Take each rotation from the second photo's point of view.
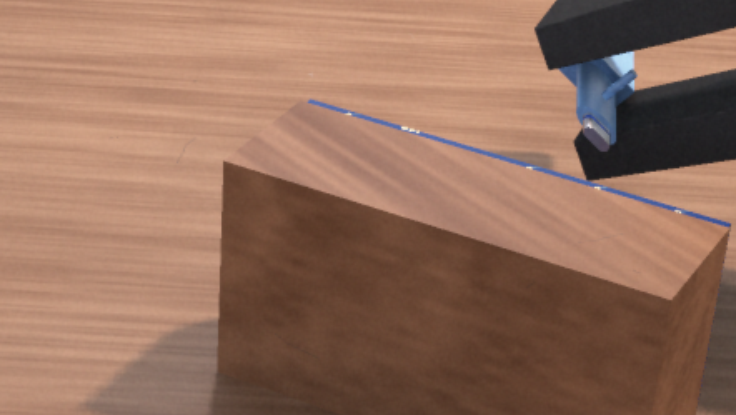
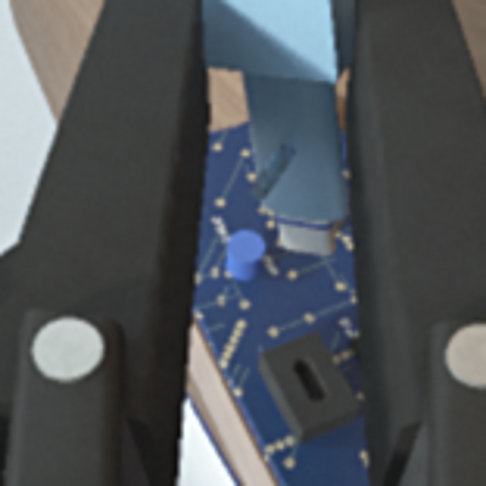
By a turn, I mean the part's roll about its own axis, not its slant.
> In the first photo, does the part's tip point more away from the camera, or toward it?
toward
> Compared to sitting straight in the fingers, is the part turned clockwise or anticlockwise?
clockwise
